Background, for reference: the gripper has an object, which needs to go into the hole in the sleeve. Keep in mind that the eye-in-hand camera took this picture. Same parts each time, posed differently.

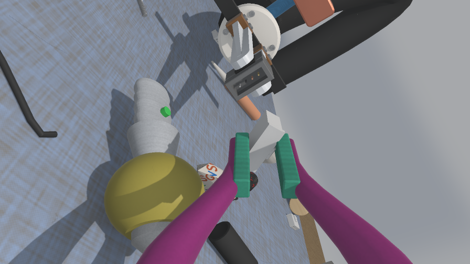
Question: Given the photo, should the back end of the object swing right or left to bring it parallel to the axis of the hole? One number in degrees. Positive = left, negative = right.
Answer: 0
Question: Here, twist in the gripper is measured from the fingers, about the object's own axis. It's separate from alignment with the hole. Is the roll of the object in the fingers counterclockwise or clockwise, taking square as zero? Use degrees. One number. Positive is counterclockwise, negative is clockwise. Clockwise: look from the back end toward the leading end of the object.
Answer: -30
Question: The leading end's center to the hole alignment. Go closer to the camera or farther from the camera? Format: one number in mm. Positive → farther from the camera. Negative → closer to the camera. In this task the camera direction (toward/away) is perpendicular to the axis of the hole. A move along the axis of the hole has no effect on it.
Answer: -6.0
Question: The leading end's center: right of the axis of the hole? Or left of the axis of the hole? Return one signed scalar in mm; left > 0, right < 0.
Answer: -3.7
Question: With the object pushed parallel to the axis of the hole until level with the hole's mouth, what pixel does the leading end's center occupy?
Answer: (256, 91)

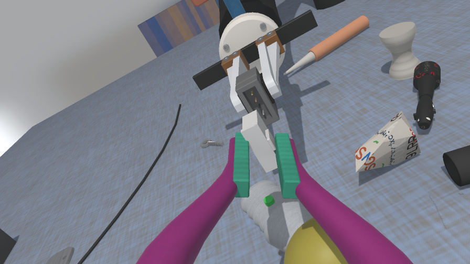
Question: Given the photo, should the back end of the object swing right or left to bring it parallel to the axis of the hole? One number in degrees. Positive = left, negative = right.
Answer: 0
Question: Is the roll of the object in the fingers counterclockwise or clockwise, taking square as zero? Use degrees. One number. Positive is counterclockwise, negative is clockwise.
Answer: 30
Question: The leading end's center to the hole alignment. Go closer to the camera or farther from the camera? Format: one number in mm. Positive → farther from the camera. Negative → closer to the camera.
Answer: -0.2
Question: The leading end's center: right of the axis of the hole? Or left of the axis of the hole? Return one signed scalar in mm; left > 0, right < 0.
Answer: 0.0
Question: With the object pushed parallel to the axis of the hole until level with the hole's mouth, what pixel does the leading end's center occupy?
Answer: (257, 105)

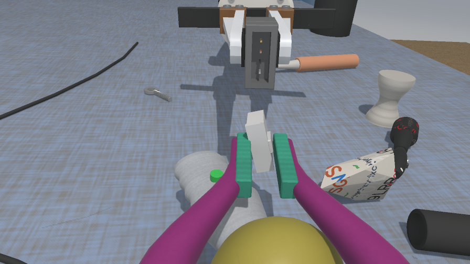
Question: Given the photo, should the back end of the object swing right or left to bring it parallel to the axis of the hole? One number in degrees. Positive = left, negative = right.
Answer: -2
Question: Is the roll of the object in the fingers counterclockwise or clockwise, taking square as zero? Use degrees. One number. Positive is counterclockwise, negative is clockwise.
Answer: 14
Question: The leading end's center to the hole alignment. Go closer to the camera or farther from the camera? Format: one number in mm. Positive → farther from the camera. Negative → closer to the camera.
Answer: -31.1
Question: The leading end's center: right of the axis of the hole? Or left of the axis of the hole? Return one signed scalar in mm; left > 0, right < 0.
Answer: 2.8
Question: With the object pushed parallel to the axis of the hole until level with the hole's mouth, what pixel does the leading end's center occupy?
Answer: (260, 129)
